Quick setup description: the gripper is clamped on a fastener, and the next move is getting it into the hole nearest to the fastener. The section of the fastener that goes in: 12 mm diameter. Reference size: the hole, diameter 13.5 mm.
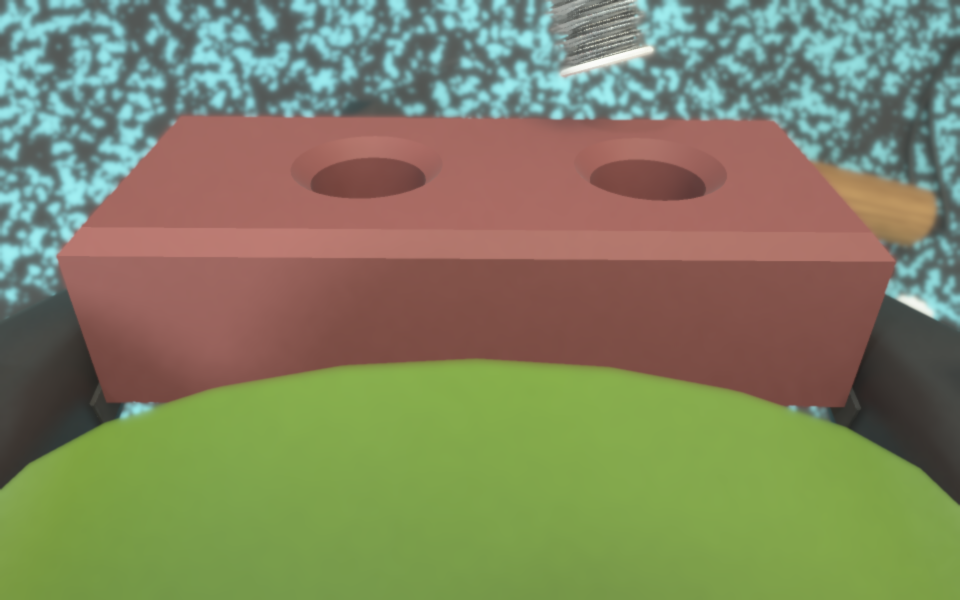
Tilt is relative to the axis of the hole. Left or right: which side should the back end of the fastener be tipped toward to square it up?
Right
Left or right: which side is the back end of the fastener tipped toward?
Left
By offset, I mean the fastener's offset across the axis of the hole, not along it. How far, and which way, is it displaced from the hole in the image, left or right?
6 mm left
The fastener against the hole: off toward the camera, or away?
away
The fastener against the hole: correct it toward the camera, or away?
toward the camera
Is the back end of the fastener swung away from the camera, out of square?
Yes
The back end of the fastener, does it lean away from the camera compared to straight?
Yes
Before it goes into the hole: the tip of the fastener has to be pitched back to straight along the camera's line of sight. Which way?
Away from the lens
